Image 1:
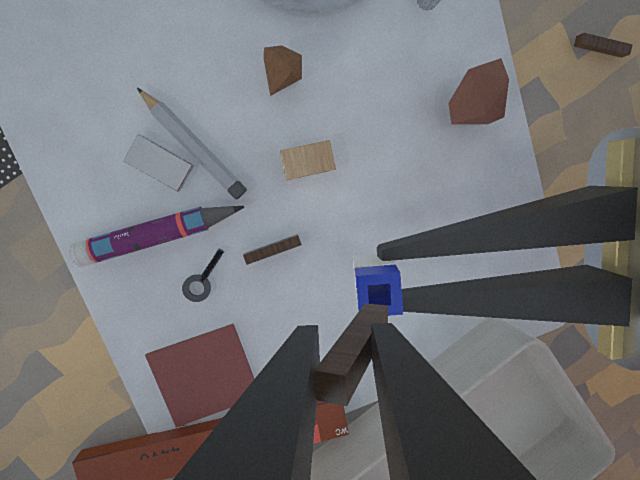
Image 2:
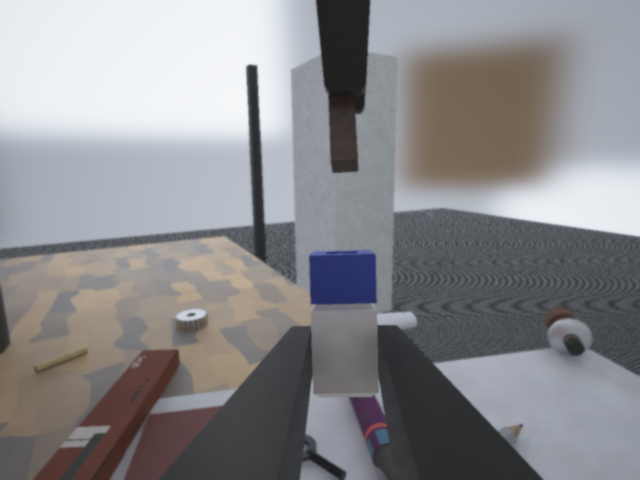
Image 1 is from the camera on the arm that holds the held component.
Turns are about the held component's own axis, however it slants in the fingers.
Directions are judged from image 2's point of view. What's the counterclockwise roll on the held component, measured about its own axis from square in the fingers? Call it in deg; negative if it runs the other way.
0
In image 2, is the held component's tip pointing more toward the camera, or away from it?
Toward
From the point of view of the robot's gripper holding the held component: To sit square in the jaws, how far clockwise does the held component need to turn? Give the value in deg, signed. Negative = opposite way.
0
